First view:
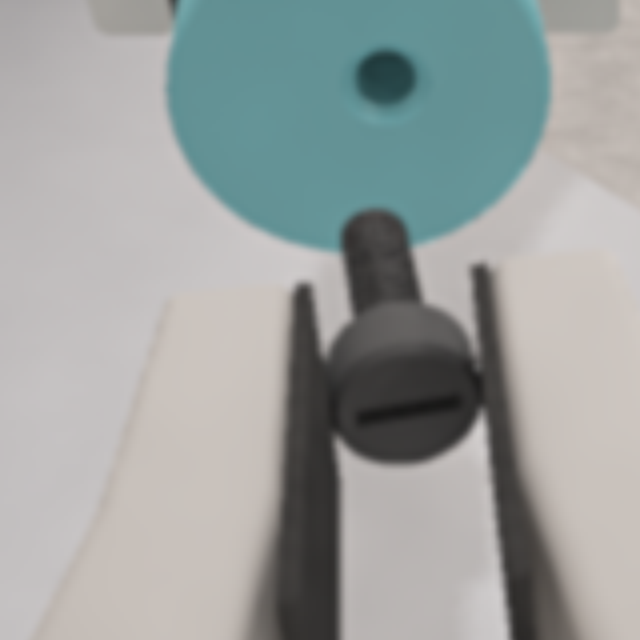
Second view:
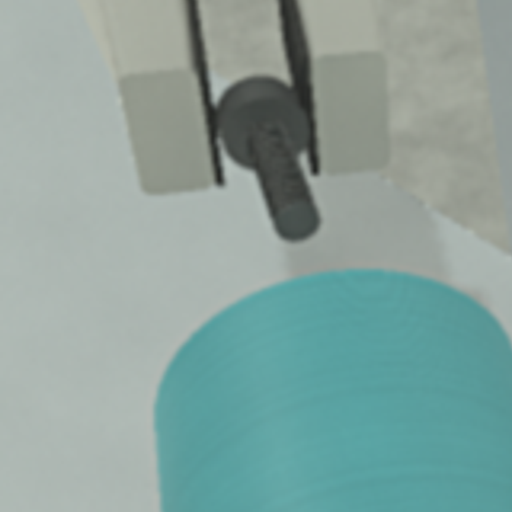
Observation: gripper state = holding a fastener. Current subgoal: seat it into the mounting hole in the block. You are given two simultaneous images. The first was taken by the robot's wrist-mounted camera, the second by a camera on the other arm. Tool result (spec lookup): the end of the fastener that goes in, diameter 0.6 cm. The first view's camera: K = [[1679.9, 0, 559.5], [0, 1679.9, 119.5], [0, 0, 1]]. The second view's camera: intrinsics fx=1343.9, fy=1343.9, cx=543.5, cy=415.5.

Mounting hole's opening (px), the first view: [386, 84]
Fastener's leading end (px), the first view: [373, 235]
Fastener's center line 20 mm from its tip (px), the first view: [401, 374]
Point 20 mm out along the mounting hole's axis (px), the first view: [390, 186]
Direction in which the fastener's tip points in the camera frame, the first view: [-0.20, -0.46, 0.86]
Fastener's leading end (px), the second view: [297, 224]
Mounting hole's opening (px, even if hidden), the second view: [316, 400]
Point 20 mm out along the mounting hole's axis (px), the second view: [293, 277]
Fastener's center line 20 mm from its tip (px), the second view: [264, 129]
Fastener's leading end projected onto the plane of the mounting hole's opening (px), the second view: [332, 394]
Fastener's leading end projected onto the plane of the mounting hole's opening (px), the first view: [368, 80]
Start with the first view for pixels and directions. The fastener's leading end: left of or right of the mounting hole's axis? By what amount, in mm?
Left, 2 mm
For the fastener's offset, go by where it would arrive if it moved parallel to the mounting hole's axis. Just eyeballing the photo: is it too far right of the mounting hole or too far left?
It's too far left.
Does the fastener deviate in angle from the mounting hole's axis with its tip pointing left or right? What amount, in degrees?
Left, 5°
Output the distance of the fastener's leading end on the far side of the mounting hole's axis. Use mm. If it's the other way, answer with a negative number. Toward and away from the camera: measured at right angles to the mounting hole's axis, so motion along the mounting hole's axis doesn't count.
0
